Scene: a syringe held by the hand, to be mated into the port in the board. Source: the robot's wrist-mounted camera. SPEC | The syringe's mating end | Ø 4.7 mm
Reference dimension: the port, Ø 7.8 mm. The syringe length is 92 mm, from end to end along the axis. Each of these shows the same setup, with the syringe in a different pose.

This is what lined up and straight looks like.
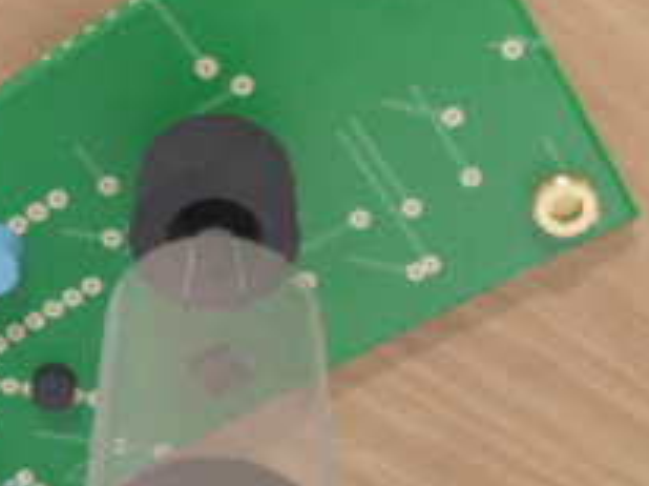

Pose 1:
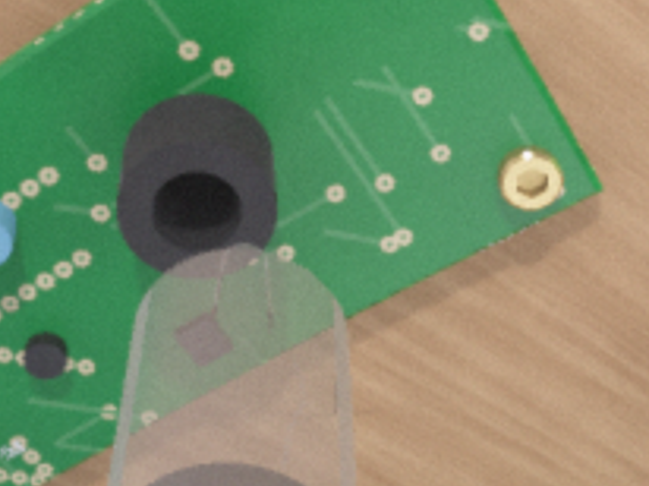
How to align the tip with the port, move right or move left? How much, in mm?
Left, 3.9 mm
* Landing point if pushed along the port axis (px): (243, 213)
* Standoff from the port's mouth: 8.6 mm

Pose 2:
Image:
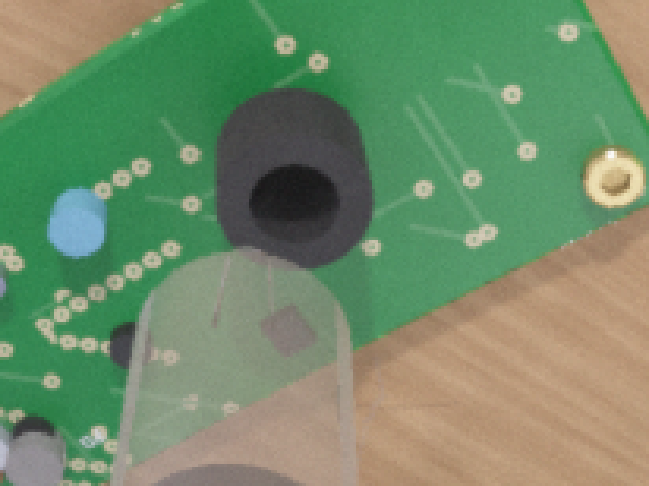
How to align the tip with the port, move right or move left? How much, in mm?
Right, 4.2 mm
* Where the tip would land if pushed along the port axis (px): (245, 205)
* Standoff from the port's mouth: 10.6 mm

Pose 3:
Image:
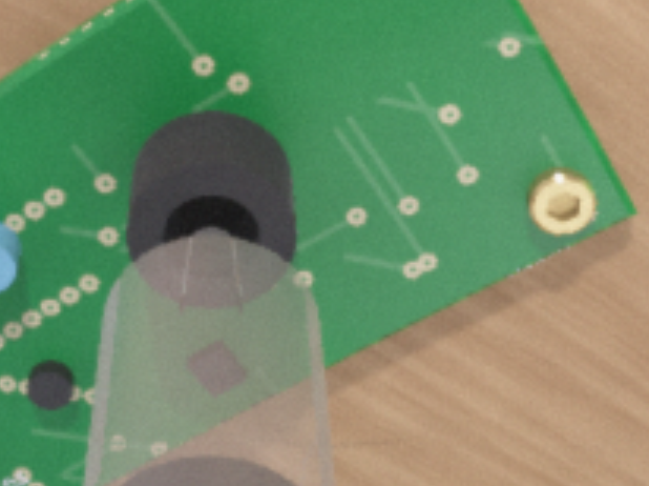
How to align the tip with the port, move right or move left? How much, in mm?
0.0 mm
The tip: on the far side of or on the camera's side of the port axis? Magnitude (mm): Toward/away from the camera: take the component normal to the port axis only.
Far side, 0.2 mm
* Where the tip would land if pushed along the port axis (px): (211, 239)
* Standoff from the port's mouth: 1.3 mm

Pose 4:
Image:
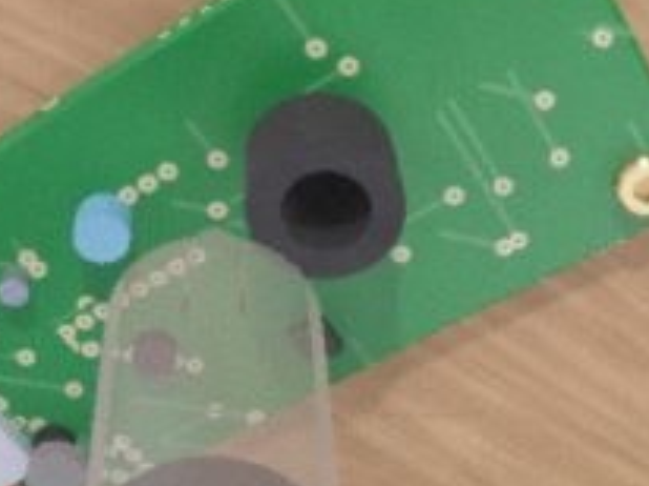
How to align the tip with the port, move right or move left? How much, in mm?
Right, 9.2 mm
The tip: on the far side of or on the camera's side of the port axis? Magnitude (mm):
Camera's side, 1.5 mm
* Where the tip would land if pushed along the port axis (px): (215, 201)
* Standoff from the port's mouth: 8.1 mm
